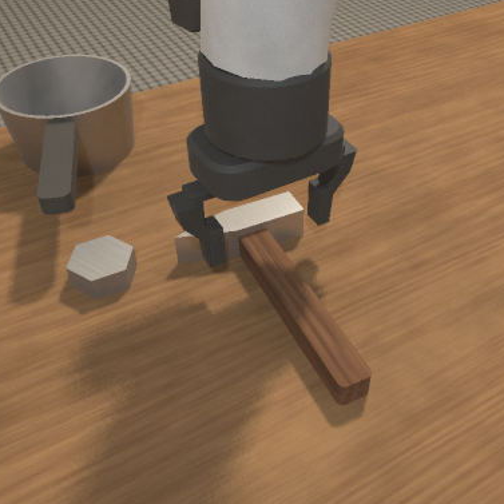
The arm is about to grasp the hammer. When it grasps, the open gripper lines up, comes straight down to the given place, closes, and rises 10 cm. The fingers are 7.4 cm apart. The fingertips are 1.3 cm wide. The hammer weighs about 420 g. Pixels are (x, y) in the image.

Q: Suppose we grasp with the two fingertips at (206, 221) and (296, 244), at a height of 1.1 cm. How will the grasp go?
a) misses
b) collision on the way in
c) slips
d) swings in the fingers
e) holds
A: e
